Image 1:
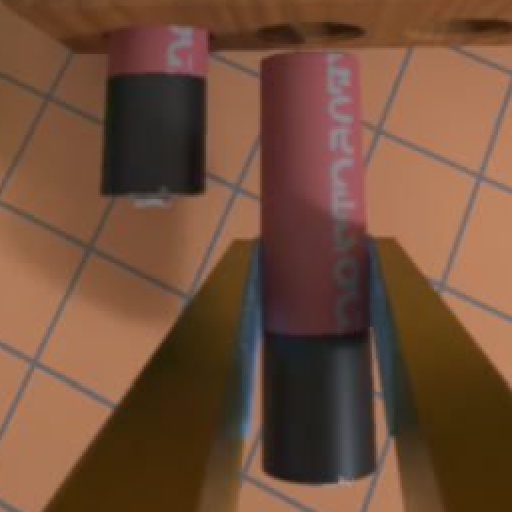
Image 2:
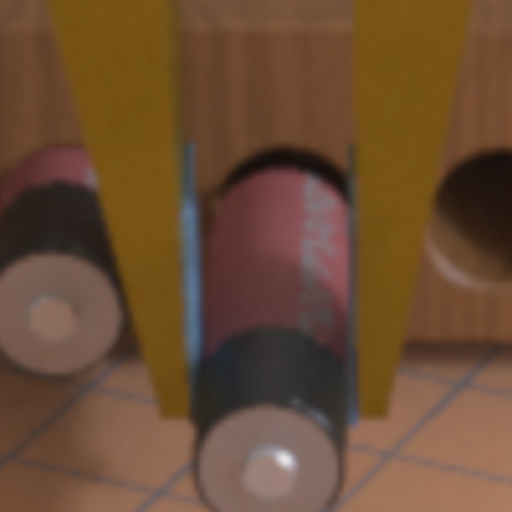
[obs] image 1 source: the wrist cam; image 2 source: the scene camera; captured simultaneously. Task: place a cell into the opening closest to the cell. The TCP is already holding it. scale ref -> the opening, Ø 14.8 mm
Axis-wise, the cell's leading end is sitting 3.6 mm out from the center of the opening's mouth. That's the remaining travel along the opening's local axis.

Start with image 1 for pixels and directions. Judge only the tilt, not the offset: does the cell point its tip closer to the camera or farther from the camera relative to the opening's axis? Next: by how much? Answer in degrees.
0°
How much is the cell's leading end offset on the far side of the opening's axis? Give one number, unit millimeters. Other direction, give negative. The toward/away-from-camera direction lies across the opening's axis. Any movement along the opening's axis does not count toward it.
0
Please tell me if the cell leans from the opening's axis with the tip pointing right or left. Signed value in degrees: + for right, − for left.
0
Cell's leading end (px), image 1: (309, 58)
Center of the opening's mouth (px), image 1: (309, 33)
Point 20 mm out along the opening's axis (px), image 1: (312, 180)
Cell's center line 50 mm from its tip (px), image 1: (319, 470)
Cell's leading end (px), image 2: (282, 235)
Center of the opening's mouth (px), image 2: (284, 219)
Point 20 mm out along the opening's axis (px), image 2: (278, 307)
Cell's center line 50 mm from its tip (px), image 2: (268, 469)
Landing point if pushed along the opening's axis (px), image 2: (283, 219)
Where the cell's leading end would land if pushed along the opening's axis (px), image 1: (308, 33)
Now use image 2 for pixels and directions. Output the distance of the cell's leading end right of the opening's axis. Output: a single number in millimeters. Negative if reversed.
0
